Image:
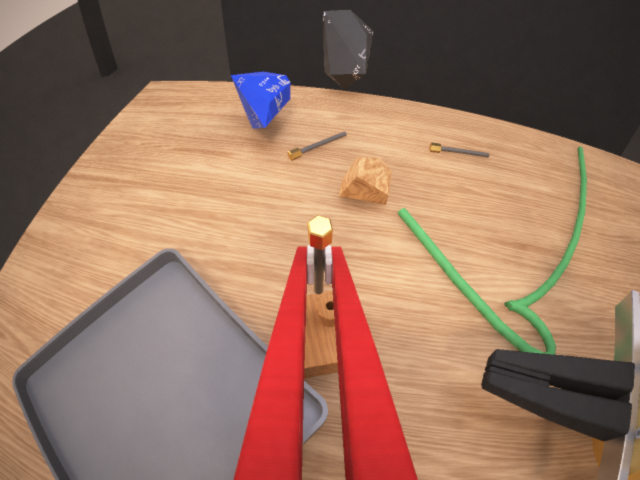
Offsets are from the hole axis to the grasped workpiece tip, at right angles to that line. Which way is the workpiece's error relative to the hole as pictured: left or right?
Left
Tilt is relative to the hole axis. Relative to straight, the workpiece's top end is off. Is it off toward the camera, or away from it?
toward
